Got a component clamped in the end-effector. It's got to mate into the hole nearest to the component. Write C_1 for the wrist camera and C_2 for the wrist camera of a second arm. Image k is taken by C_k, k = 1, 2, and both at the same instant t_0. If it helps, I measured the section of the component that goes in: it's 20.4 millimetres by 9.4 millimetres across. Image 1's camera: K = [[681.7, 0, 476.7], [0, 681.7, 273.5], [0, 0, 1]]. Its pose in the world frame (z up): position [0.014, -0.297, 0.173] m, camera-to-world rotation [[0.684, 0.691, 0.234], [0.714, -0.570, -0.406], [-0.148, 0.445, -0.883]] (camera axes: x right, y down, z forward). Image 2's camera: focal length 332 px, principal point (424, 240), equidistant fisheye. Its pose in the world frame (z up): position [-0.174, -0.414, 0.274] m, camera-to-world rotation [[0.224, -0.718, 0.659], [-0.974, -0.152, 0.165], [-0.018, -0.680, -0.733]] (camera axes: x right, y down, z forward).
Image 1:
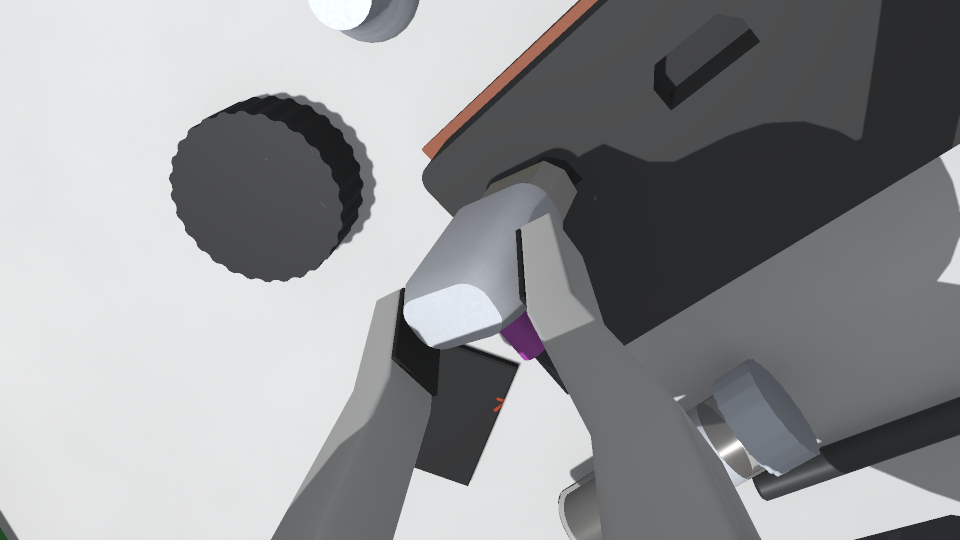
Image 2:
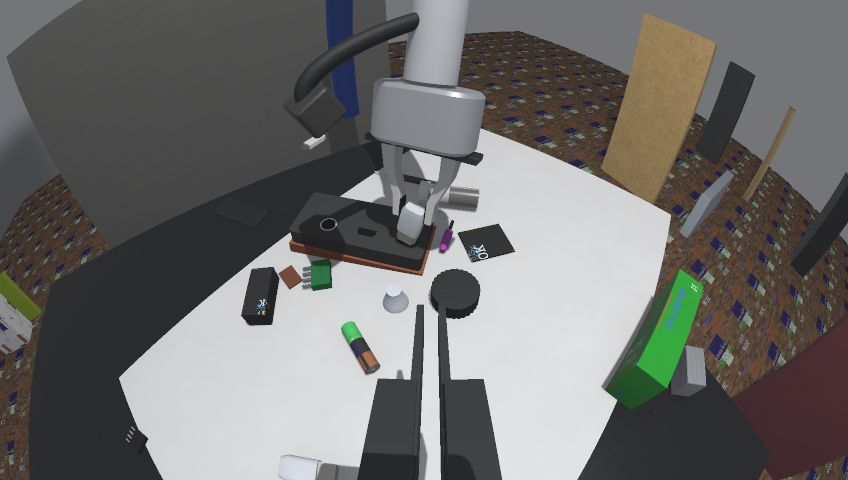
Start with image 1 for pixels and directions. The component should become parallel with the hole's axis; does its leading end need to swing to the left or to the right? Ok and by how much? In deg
6° left

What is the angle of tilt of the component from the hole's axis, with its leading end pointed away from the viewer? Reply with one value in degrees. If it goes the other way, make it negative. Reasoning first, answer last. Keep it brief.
Leading end at (527, 189)
30 mm back along its center line: (482, 265)
If it were straight, that would be at (505, 251)
The difference has a component of 22.3 px away from the viewer
At about 4.63 px/mm, that's 22.3 / 4.63 = 4.8 mm
Its rear end leans asin(4.8 / 30) = 9° that way, so its leading end points toward the viewer
Final answer: -9

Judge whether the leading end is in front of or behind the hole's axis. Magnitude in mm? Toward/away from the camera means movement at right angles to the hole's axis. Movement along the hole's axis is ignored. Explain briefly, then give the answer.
Image 1: leading end at (527, 189), hole at (534, 190)
Image 2: leading end at (405, 239), hole at (407, 241)
Let g be the gap along the axis, d the offset away from image 1's camera, and s the offset to the right in image 1
s ≈ -1.4 mm
In image 1 it looks 0.2 mm out along the axis: 0.4 g + 0.92 d + 0.01 s = 0.2
In image 2 it looks 2.1 mm out along the axis: 0.66 g + 0.21 d + 0.72 s = 2.1
Solving: g = 5.4 mm, d = -2.1 mm
Final answer: 2.1 mm in front

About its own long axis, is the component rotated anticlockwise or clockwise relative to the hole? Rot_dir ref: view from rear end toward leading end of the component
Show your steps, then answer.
Across its leading end, its midline runs from (517, 172) to (538, 206)
Matched to the hole, that would run from (513, 174) to (541, 204)
So it's rolled about 12° clockwise
Final answer: clockwise
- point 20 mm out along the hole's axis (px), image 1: (521, 228)
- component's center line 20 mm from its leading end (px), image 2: (409, 226)
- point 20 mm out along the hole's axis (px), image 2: (407, 227)
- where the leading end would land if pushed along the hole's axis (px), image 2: (405, 242)
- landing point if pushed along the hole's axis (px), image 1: (531, 180)
